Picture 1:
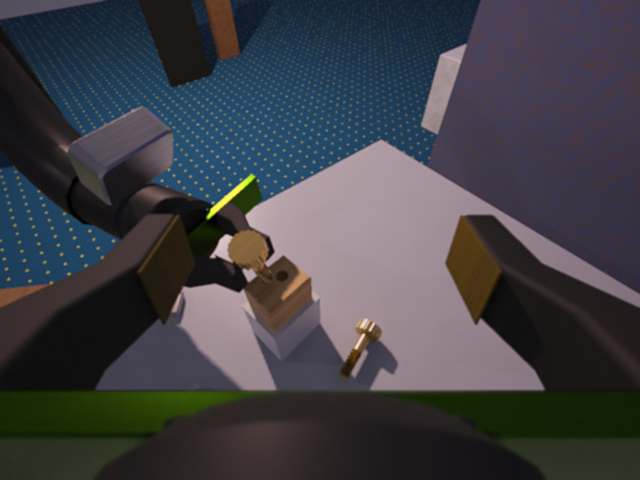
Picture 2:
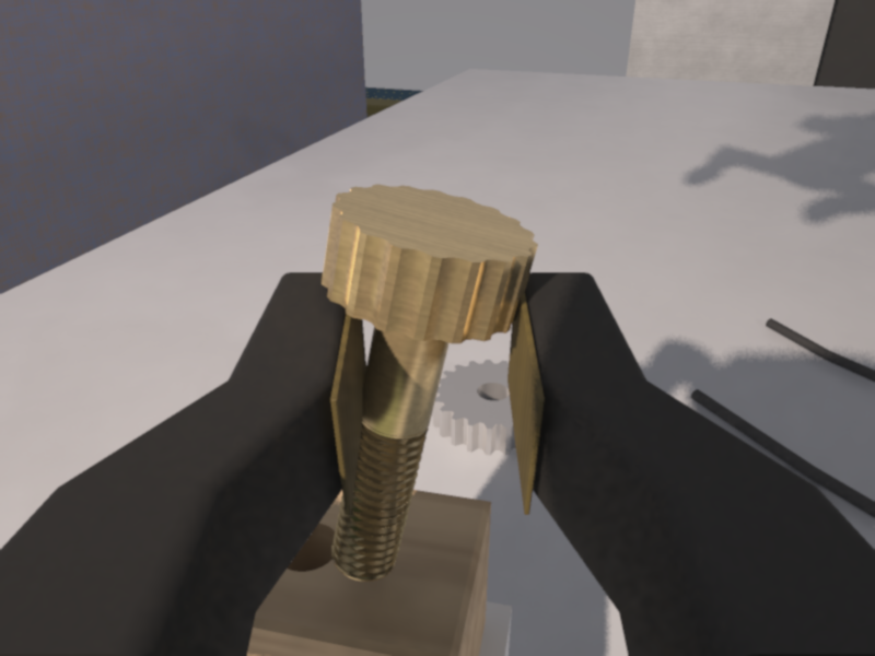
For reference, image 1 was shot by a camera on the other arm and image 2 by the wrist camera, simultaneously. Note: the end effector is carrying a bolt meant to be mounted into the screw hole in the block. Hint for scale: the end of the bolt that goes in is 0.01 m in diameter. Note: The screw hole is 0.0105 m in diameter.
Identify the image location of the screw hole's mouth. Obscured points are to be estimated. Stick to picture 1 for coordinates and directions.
x=282, y=275
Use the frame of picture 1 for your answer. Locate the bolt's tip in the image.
x=266, y=278
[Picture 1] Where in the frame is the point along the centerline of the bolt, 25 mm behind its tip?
x=258, y=265
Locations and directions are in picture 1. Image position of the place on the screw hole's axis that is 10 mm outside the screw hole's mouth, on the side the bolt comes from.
x=280, y=268
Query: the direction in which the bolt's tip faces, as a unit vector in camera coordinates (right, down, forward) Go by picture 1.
[0.09, 0.47, 0.88]
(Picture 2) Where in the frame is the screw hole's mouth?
x=307, y=546
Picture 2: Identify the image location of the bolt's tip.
x=363, y=557
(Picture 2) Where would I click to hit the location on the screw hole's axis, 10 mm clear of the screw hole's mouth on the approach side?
x=301, y=499
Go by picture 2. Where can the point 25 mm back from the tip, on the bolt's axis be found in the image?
x=392, y=423
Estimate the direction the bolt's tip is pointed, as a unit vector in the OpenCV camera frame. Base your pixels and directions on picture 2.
[-0.20, 0.87, 0.45]
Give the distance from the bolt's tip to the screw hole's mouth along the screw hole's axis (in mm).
4.8 mm
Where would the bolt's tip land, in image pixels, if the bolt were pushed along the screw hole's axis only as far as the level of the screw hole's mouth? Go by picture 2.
x=365, y=579
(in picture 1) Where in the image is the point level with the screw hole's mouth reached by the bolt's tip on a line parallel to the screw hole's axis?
x=267, y=281
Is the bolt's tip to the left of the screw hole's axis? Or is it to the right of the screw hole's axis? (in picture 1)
left
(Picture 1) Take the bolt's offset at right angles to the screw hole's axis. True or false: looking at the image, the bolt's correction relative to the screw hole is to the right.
True
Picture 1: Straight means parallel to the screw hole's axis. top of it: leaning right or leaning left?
left
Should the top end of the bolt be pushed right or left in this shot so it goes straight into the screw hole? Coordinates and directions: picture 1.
Right.
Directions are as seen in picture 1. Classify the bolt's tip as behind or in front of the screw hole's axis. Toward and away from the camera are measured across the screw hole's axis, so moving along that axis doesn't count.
in front
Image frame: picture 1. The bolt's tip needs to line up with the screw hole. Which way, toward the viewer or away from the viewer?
away
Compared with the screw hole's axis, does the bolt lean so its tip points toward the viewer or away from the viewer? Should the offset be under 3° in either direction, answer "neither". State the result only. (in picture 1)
away
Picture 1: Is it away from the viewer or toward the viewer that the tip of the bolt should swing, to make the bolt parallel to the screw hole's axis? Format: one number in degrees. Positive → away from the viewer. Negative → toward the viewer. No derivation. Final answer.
-9
